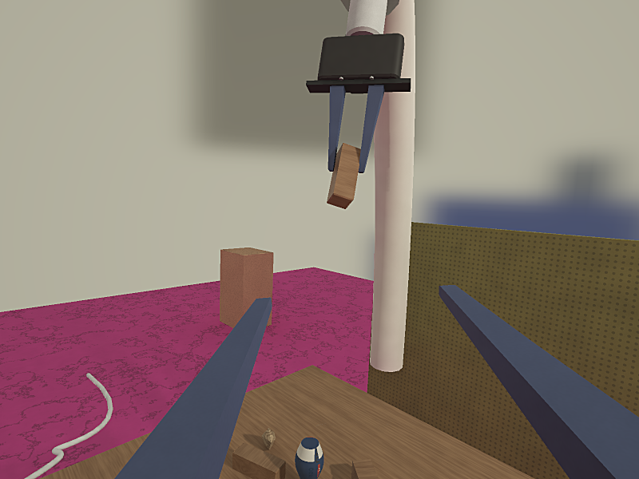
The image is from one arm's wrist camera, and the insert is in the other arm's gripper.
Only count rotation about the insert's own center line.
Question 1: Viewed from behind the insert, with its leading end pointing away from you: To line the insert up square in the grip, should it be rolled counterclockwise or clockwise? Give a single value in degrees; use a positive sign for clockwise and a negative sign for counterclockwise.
29

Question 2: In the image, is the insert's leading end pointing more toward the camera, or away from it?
toward
